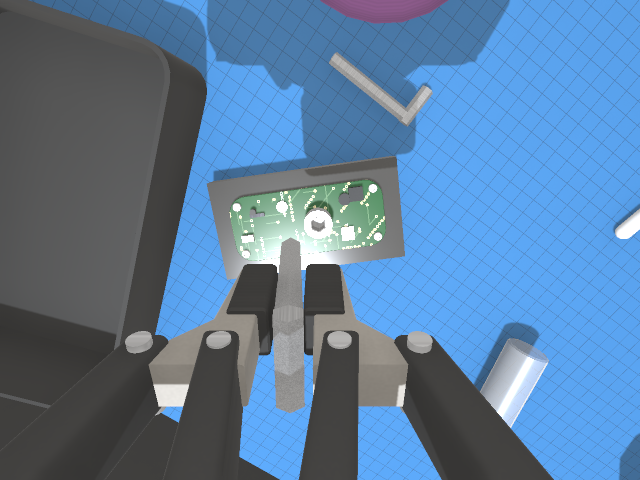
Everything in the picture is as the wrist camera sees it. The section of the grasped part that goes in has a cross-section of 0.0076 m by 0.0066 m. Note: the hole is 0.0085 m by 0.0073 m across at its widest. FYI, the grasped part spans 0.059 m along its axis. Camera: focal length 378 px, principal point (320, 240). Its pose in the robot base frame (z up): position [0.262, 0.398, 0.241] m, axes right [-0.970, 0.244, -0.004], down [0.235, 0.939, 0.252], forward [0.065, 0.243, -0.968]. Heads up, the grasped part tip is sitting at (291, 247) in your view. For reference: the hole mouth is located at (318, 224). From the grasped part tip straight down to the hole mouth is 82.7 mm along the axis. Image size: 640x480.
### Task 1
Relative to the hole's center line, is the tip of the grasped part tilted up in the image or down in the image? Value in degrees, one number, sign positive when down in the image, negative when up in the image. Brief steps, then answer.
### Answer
Tip at (291, 247)
50 mm back along its center line: (288, 315)
If it were straight, that would be at (274, 305)
The difference has a component of 11.1 px down in the image
At about 3.95 px/mm, that's 11.1 / 3.95 = 2.8 mm
Its rear end leans asin(2.8 / 50) = 3° that way, so its tip points up in the image
So: -3
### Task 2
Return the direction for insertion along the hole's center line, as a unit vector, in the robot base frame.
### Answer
[0.00, 0.00, -1.00]
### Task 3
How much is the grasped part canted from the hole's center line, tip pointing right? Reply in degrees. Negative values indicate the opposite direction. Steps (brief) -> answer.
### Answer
Tip at (291, 247)
50 mm back along its center line: (288, 315)
If it were straight, that would be at (274, 305)
The difference has a component of 14.4 px right
At about 4.29 px/mm, that's 14.4 / 4.29 = 3.4 mm
Its rear end leans asin(3.4 / 50) = 4° that way, so its tip points left
So: -4
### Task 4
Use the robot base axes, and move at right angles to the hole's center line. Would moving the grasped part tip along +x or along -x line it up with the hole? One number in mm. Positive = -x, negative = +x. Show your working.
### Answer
Move right ≈ 9.0 mm, along [-0.97, 0.24, 0.00]
Move down in the image ≈ 9.8 mm, along [0.24, 0.97, 0.00]
x: 9.0 × -0.97 + 9.8 × 0.24 = -6.4 mm
So: 6.4
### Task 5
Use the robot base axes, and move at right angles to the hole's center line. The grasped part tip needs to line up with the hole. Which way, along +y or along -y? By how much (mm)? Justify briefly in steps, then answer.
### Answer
Move right ≈ 9.0 mm, along [-0.97, 0.24, 0.00]
Move down in the image ≈ 9.8 mm, along [0.24, 0.97, 0.00]
y: 9.0 × 0.24 + 9.8 × 0.97 = 11.7 mm
So: +y, 11.7 mm
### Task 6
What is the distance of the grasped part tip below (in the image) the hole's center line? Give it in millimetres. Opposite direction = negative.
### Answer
-9.8
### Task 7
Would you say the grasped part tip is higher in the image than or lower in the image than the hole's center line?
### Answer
higher
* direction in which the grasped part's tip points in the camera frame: [-0.06, -0.30, 0.95]
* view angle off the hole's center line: 12°
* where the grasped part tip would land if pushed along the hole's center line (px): (302, 208)
